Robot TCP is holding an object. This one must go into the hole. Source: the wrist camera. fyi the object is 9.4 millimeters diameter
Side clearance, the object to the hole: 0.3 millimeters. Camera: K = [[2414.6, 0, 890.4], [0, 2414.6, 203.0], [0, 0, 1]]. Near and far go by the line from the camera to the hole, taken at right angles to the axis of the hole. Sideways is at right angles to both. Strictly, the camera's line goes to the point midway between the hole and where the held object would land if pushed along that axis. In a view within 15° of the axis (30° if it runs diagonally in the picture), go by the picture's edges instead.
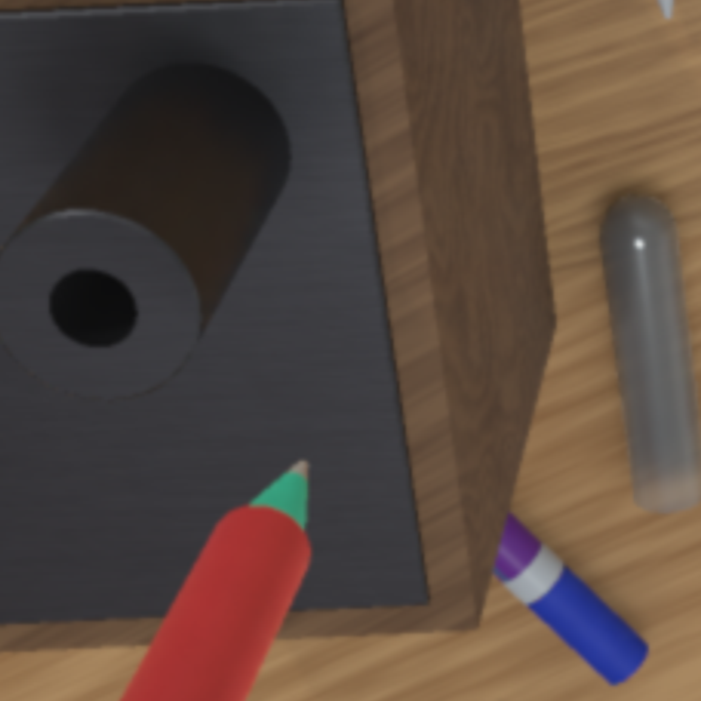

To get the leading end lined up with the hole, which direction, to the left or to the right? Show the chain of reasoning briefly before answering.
Leading end at (303, 464), hole at (93, 308)
Gap along the axis ≈ 27.7 mm
Pushed straight in, it lands at (355, 343)
Its miss has a component of 247.0 px to the right
Scale that way ≈ 9.07 px/mm
Offset = 247.0 / 9.07 = 27.2 mm
Answer: Left
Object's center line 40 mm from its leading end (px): (203, 663)
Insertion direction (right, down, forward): [-0.01, -0.40, 0.92]
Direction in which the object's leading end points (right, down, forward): [-0.01, -0.33, 0.94]
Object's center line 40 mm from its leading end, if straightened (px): (207, 691)
